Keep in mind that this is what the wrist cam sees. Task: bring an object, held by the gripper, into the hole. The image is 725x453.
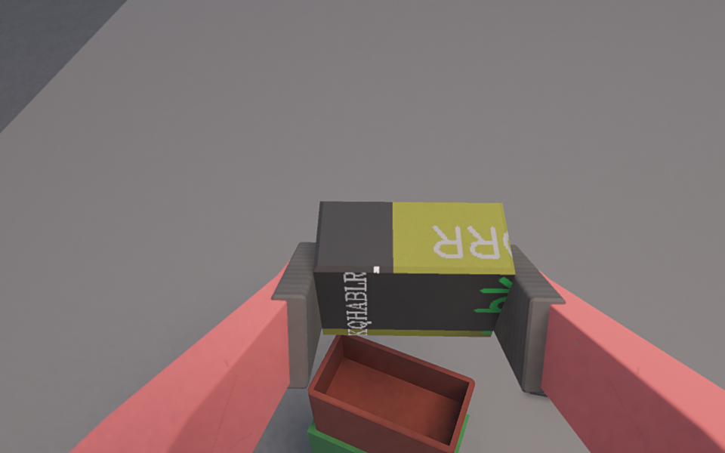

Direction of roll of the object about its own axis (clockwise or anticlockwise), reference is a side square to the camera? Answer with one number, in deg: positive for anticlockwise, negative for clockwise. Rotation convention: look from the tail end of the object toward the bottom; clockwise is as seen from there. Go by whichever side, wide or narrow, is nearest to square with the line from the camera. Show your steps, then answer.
Across its bottom, its midline runs from (329, 302) to (481, 304)
Square to the camera, that would run from (330, 295) to (482, 312)
So it's rolled about 6° anticlockwise
Answer: +6
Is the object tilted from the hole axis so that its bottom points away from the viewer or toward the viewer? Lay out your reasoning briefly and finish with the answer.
If it were straight, the object would be seen about 33° from end-on
It's seen about 30° from end-on
Its tail end leans 33 - 30 = 3° toward the viewer, so its bottom points away from the viewer
Answer: Away
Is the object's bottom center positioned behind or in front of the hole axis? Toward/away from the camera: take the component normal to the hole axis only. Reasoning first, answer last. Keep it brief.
Bottom at (405, 303), hole at (391, 386)
Gap along the axis ≈ 34.9 mm
Pushed straight in, it lands at (399, 365)
Its miss has a component of 21.6 px away from the viewer
Scale that way ≈ 2.99 px/mm
Offset = 21.6 / 2.99 = 7.2 mm
Answer: Behind
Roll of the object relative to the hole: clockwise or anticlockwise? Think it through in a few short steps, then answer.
Across its bottom, its midline runs from (329, 302) to (481, 304)
Matched to the hole, that would run from (336, 279) to (479, 330)
So it's rolled about 22° anticlockwise
Answer: Anticlockwise
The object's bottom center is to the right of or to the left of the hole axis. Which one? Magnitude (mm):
Right, 2.1 mm
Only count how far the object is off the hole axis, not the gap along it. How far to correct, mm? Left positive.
2.1 mm
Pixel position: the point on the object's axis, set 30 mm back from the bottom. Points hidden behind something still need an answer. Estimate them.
(412, 235)
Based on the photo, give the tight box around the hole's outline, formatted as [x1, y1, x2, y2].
[313, 334, 469, 446]
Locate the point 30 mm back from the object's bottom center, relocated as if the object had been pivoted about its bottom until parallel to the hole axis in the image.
(412, 228)
